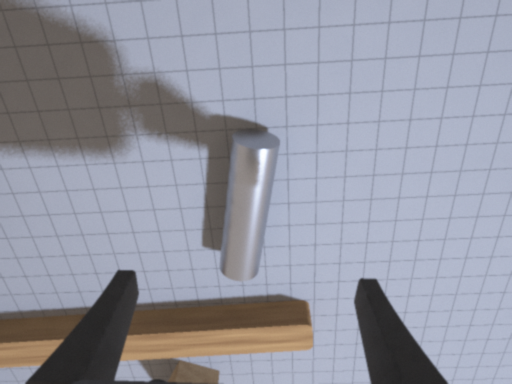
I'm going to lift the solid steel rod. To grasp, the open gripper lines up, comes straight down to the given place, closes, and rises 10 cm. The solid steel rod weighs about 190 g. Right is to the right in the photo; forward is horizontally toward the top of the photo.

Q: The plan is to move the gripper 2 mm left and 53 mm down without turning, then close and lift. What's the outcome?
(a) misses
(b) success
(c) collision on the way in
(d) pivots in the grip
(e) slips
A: e

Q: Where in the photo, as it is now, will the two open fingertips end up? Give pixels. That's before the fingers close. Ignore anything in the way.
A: (165, 197) and (328, 203)
